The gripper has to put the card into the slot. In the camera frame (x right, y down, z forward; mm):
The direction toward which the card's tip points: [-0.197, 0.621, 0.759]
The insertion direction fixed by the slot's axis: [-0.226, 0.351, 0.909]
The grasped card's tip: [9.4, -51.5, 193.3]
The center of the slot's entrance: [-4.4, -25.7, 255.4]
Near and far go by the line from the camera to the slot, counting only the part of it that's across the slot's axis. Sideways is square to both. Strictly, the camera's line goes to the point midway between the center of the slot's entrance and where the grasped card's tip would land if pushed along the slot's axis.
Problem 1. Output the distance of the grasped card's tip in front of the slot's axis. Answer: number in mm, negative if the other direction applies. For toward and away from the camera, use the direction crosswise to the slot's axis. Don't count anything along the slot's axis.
-1.0

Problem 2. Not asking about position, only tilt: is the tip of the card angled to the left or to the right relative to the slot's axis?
Right

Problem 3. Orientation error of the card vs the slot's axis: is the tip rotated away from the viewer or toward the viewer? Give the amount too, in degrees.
Toward, 16°

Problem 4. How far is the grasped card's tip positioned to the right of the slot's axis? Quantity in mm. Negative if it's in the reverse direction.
-2.3
